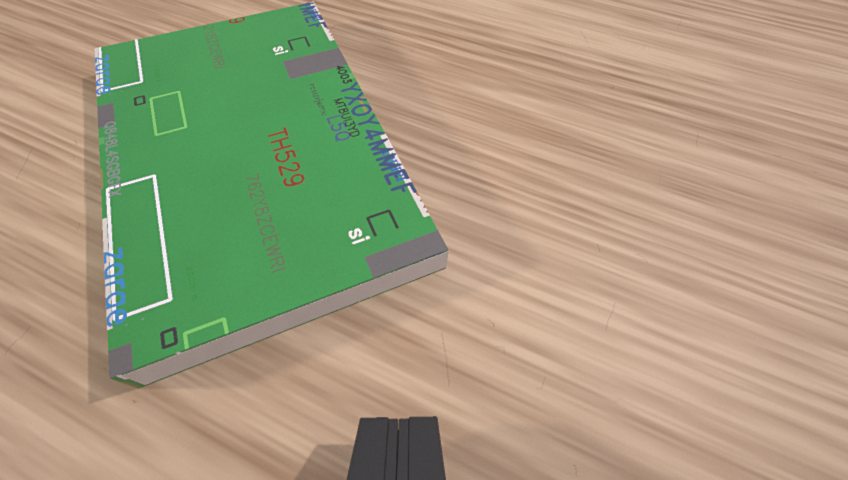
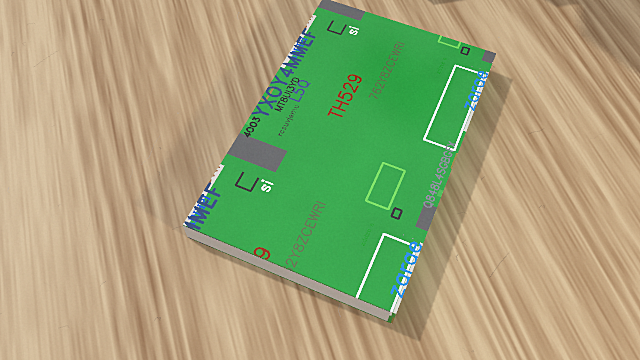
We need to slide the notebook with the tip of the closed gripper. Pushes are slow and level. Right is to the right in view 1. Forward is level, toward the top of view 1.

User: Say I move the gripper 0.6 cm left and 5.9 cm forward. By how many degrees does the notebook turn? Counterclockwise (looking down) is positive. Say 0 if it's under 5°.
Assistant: 9
